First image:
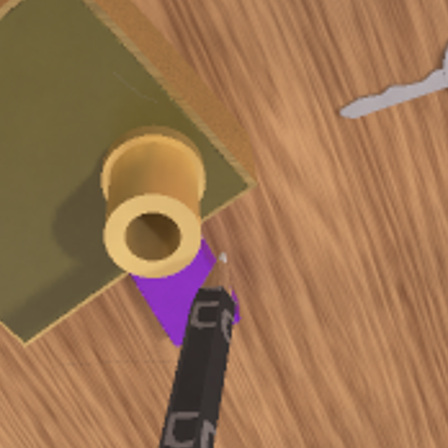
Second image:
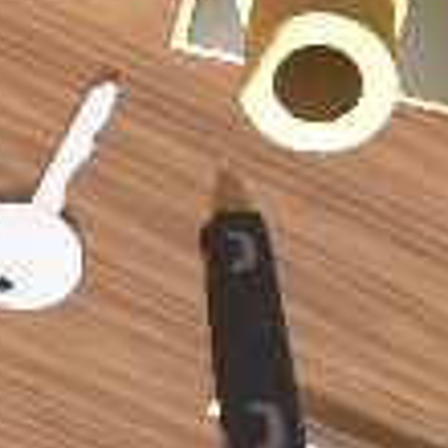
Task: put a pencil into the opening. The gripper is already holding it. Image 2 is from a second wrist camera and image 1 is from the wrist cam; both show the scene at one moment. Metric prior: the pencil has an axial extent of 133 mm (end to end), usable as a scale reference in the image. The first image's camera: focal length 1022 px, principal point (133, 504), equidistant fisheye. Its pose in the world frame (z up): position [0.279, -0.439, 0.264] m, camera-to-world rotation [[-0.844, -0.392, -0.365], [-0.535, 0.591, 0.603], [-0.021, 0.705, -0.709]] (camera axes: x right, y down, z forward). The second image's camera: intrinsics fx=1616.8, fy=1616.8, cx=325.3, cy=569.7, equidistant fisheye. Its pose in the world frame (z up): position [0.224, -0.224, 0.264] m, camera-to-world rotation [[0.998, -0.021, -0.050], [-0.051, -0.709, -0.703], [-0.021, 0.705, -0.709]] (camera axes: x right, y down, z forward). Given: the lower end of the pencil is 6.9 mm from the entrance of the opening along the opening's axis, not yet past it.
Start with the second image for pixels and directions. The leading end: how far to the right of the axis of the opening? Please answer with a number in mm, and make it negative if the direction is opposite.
-12.6

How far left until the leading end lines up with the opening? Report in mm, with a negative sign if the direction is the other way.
-12.6

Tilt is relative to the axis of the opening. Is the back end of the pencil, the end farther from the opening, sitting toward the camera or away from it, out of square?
Toward the camera

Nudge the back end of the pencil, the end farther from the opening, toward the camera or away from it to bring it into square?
Away from it

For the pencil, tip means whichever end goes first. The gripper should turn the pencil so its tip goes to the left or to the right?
So the tip goes to the right.

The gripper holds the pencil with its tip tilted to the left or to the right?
The tip is tilted to the left.

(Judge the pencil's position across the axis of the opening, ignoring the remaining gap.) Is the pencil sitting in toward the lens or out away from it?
out

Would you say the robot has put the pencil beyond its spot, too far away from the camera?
Yes
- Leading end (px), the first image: (223, 254)
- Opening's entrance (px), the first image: (152, 237)
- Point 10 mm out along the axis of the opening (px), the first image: (152, 258)
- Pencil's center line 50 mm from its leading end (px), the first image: (199, 374)
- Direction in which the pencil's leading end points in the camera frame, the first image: [0.16, -0.67, 0.73]
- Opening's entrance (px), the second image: (317, 84)
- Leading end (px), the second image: (224, 160)
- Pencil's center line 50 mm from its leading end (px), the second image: (250, 346)
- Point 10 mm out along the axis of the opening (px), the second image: (316, 116)
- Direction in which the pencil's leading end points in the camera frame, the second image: [-0.12, -0.66, 0.74]
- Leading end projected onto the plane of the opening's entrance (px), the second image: (227, 137)
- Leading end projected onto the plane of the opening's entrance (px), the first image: (221, 239)

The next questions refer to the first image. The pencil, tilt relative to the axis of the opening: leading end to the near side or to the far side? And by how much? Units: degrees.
Far side, 3°

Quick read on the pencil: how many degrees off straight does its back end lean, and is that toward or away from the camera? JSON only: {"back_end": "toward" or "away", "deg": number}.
{"back_end": "toward", "deg": 3}
